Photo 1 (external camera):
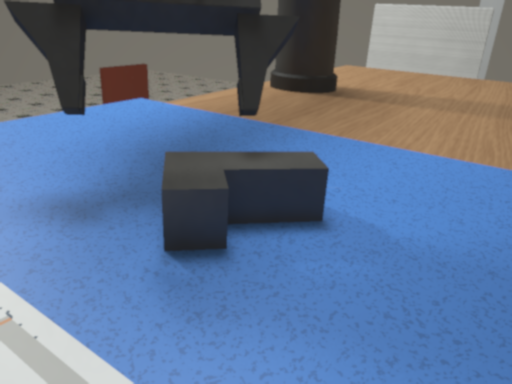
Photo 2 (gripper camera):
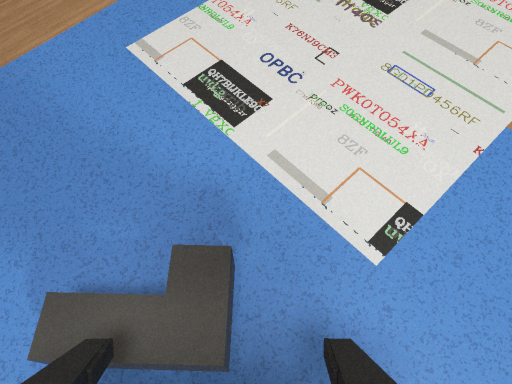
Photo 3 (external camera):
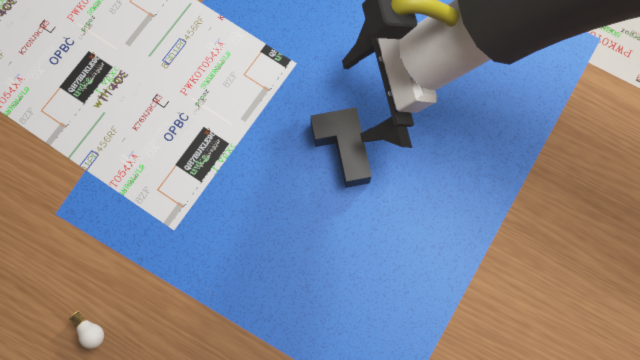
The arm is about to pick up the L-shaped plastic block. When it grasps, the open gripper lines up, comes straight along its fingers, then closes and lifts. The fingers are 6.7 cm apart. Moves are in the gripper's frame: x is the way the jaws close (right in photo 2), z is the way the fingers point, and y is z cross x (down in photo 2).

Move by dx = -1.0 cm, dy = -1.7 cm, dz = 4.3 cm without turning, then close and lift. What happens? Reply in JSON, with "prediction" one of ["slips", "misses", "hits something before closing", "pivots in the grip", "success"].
{"prediction": "success"}

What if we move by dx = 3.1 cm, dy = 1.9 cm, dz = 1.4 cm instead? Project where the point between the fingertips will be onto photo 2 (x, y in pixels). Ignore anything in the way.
[309, 371]

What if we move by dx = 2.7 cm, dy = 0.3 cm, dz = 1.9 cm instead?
[298, 324]
